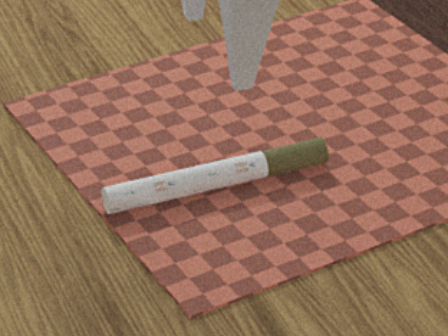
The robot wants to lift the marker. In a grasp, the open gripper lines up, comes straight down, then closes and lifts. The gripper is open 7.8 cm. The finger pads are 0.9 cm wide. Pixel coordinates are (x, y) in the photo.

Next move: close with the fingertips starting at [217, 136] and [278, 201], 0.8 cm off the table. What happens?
It's held firmly, and lifts cleanly.
